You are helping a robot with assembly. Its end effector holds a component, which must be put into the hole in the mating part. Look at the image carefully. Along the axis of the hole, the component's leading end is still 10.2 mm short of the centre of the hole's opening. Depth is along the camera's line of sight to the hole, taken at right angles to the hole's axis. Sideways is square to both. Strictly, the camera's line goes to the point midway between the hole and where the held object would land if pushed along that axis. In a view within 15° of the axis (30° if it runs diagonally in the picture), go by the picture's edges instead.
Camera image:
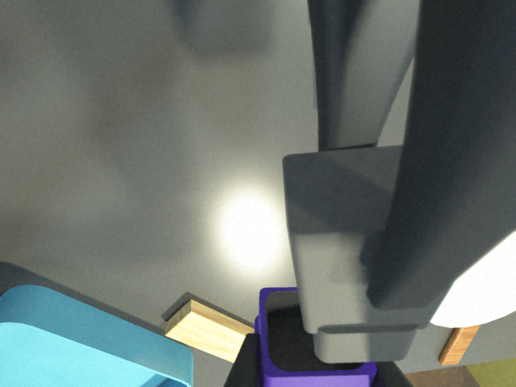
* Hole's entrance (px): [311, 325]
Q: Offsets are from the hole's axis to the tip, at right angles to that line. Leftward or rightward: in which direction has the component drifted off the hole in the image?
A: Rightward
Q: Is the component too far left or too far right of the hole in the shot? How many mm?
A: Right, 12 mm
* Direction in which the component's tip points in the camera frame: [0.11, 0.76, 0.65]
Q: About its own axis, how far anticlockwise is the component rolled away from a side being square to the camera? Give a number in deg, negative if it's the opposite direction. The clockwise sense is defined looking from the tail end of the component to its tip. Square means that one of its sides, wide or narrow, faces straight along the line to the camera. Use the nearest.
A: 18
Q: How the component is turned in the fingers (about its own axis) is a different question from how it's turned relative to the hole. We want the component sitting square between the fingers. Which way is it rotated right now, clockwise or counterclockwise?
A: Right now it's rotated clockwise, by 10°.
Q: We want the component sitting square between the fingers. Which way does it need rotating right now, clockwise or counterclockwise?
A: It needs rotating counterclockwise, by 10°.
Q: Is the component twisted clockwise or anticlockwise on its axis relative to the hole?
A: Clockwise
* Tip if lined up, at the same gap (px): [315, 305]
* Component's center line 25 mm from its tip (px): [360, 270]
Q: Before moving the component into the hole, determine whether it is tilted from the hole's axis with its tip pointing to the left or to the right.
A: Right
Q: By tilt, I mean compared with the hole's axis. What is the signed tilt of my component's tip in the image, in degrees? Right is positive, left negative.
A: 4°
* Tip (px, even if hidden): [353, 320]
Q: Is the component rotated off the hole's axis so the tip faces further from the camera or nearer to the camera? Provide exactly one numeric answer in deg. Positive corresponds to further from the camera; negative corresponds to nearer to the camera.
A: 11
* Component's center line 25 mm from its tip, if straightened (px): [369, 259]
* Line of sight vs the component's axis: 29 deg
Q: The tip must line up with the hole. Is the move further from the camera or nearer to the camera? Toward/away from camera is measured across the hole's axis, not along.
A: Further
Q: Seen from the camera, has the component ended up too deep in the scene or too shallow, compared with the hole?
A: Too shallow
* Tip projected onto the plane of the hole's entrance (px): [347, 340]
